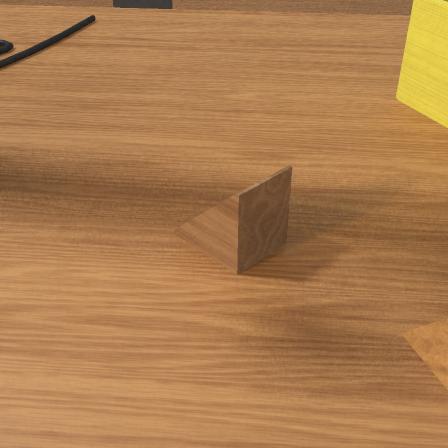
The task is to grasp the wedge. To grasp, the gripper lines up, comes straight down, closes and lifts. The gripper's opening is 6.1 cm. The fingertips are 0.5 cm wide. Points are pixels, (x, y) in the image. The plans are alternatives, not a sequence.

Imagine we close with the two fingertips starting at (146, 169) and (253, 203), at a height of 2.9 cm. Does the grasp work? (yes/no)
no

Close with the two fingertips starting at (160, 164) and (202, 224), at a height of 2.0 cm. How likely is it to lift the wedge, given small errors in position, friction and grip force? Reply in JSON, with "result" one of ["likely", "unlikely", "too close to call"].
{"result": "unlikely"}
